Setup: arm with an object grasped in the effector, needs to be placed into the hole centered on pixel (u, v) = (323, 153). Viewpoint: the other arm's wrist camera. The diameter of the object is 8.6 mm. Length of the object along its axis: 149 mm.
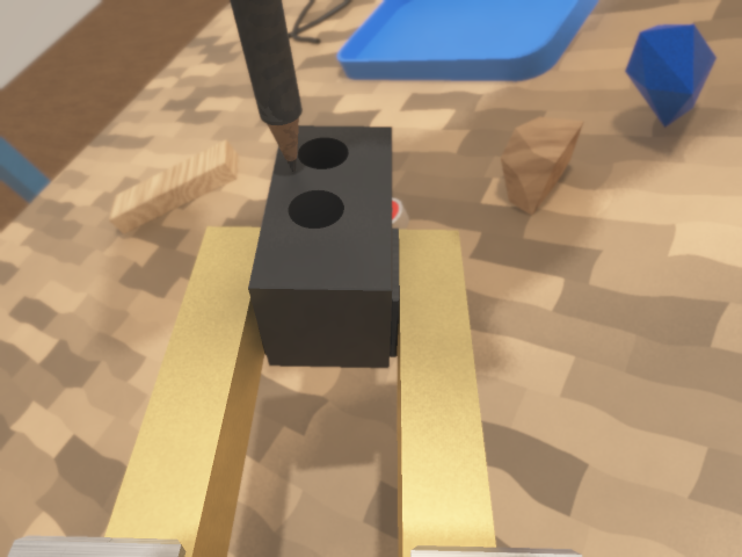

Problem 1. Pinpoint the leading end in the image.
[294, 170]
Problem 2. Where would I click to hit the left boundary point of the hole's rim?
[297, 155]
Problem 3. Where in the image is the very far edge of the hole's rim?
[321, 137]
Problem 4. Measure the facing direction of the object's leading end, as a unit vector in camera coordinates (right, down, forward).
[0.07, 0.62, 0.78]
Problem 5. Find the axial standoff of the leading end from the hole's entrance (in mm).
0.2 mm
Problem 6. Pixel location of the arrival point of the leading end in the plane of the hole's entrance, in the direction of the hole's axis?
[294, 171]
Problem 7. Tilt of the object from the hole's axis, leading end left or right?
Right
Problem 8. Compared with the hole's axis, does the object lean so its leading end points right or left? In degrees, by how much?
Right, 4°
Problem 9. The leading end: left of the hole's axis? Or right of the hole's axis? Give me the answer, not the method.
Left
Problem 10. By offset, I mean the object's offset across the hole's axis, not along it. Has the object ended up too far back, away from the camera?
No
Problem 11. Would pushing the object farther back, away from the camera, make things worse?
No
